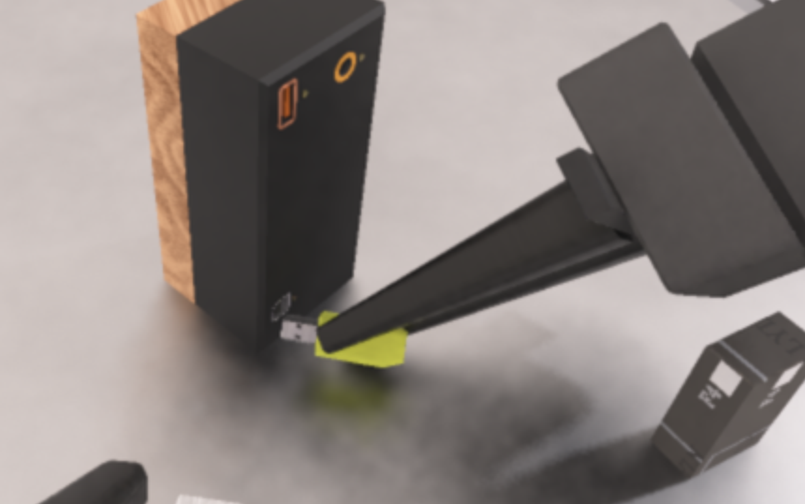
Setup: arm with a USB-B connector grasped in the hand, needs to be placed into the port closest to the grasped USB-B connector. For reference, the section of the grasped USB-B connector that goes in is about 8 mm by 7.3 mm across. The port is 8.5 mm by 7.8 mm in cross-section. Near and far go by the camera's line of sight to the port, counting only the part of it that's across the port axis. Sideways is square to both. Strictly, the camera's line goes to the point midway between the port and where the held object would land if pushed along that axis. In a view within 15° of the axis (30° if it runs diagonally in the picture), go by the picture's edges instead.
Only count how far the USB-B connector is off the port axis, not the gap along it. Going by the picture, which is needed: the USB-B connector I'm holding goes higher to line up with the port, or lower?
higher
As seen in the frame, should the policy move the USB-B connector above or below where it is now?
Above
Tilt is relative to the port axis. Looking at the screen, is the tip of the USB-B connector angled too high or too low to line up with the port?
Too low
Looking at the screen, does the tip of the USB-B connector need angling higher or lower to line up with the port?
Higher
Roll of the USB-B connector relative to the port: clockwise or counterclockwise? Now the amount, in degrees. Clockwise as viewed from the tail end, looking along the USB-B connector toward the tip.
Unclear from this view: probably between 68 deg clockwise and 31 deg clockwise. A closer look or another angle would help.
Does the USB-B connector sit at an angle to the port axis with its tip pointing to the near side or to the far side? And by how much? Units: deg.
near side, 16 deg
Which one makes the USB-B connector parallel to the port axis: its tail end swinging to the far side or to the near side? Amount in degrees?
near side, 16 deg
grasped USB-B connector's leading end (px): [283, 327]
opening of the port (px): [280, 308]
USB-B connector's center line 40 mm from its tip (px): [404, 347]
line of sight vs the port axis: 65 deg
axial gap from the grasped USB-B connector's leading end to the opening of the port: 5 mm
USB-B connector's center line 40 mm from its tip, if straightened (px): [377, 397]
